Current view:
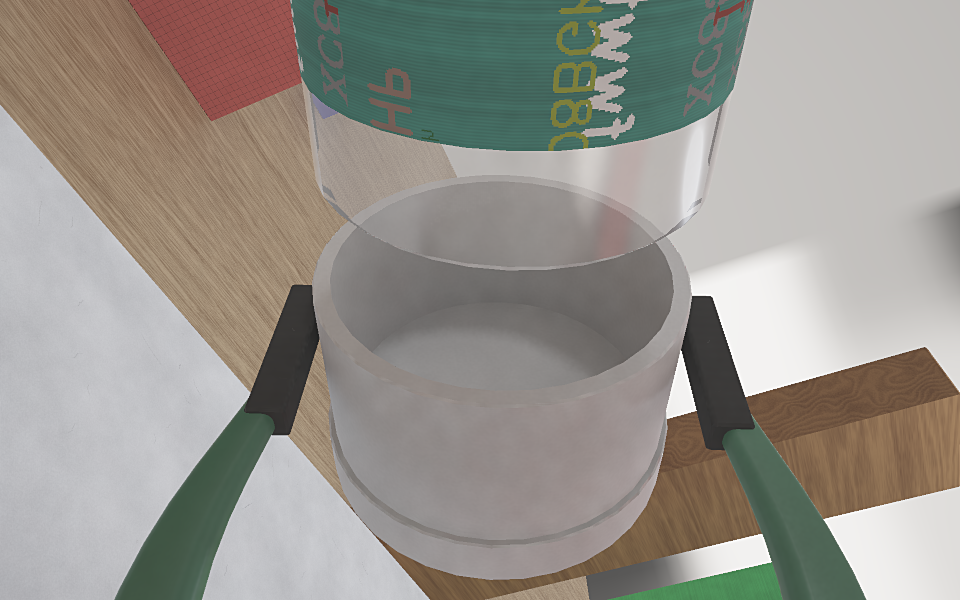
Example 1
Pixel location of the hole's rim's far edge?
(504, 181)

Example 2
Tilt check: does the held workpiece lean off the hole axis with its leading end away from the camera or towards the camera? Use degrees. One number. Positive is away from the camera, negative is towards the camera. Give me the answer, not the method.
-1

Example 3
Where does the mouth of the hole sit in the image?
(501, 267)

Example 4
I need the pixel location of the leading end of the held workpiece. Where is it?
(511, 165)

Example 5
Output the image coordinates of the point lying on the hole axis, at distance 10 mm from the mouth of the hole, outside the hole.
(502, 225)

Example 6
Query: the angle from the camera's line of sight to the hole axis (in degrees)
53 degrees

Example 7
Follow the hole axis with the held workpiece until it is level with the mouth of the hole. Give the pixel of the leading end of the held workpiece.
(506, 306)

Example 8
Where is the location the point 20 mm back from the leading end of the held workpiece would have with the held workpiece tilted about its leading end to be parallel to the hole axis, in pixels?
(515, 41)

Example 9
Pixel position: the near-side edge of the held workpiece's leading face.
(508, 270)

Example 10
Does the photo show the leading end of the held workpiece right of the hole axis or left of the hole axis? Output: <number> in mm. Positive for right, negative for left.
1

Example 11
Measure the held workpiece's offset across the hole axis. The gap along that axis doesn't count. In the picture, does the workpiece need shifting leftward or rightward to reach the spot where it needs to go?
It needs shifting leftward.

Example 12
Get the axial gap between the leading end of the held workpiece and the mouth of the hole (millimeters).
30 mm

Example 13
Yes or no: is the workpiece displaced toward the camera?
Yes

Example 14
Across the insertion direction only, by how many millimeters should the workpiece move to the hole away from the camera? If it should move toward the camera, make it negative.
+12 mm
